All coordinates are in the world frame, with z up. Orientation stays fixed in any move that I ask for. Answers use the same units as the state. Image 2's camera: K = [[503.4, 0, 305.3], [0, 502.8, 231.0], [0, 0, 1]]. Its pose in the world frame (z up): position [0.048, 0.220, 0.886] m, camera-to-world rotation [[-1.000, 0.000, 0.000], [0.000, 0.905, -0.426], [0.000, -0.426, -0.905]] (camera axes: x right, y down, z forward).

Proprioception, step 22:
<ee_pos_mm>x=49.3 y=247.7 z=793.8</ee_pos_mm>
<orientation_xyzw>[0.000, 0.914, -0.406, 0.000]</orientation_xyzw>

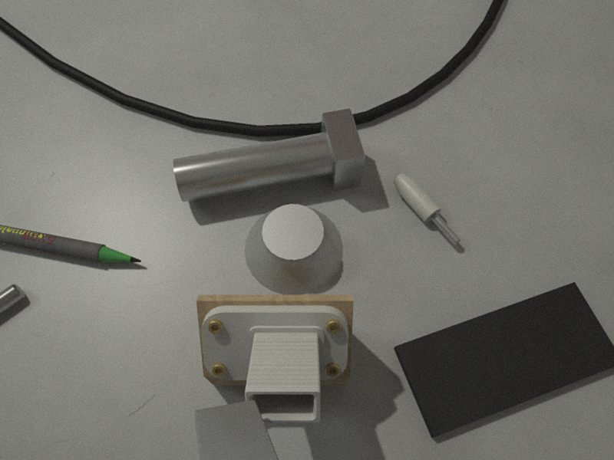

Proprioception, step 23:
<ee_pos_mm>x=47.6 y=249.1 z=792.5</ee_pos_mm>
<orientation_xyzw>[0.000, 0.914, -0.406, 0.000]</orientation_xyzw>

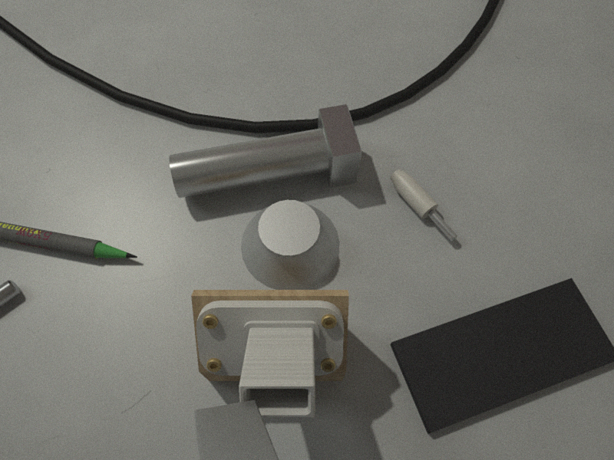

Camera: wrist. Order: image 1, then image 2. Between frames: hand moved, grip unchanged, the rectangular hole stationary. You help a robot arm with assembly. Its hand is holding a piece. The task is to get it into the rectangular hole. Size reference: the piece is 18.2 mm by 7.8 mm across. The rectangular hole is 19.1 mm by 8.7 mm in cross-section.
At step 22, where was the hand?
x=49.3 y=247.7 z=793.8
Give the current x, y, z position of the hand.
x=47.6 y=249.1 z=792.5
